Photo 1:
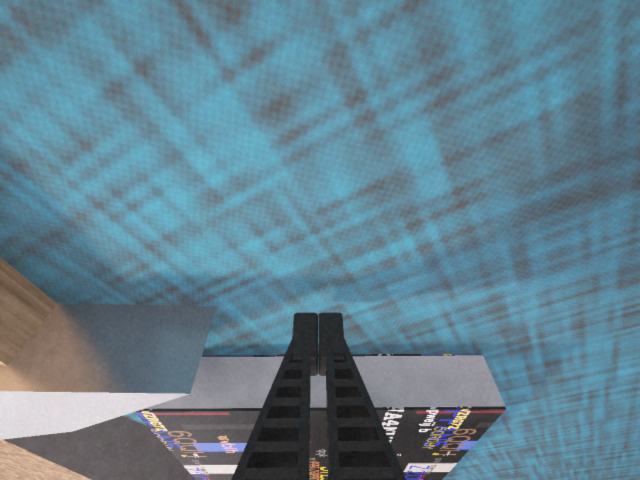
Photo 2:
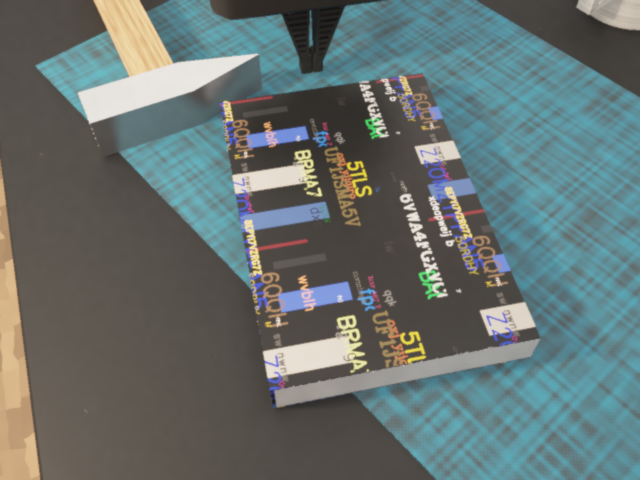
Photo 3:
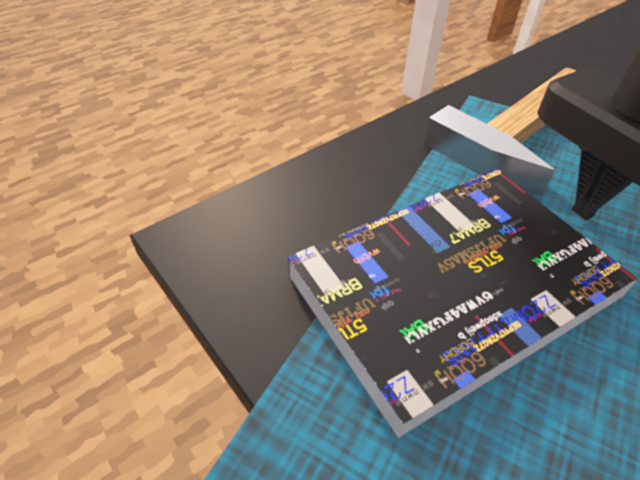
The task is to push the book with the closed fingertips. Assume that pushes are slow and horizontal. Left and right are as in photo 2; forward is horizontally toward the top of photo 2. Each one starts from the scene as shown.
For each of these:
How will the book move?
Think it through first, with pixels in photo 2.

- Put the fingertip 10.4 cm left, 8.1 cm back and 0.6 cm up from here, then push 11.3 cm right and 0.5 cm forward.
Center of mass: (358, 216)
Path: (153, 143) to (323, 137)
Looking along the push, its line passes 6.6 cm left of the center of mass.
Pushing on the left turns it clockwise.
Answer: It slides, and turns clockwise by about 25° (seen from above).

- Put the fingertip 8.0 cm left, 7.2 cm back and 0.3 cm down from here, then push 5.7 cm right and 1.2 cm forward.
Center of mass: (358, 216)
Path: (192, 142) to (276, 129)
Looking along the push, its line passes 9.0 cm left of the center of mass.
Pushing on the left turns it clockwise.
Answer: It slides, and turns clockwise by about 15° (seen from above).

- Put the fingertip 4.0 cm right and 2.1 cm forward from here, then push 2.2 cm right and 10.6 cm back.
Center of mass: (358, 216)
Path: (364, 49) to (403, 152)
Looking along the push, its line passes 4.2 cm left of the center of mass.
Pushing on the left turns it clockwise.
Answer: It slides, and turns clockwise by about 10° (seen from above).
